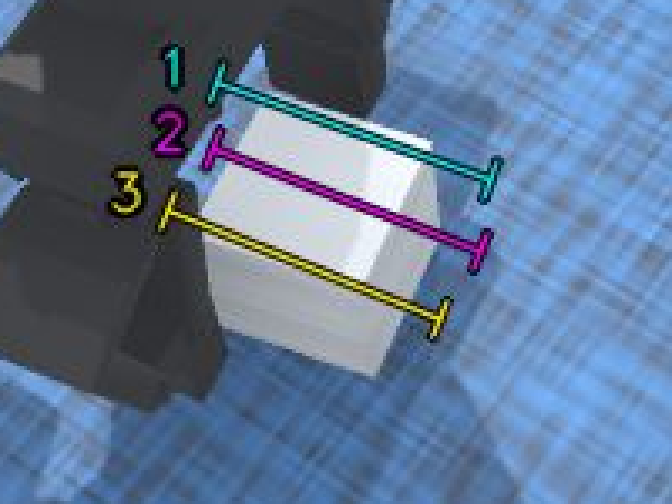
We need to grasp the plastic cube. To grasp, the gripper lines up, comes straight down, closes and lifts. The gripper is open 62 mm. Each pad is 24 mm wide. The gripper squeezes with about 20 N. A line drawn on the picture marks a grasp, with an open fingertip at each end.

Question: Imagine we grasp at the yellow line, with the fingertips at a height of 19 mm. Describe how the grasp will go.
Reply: It's held firmly, and lifts cleanly.
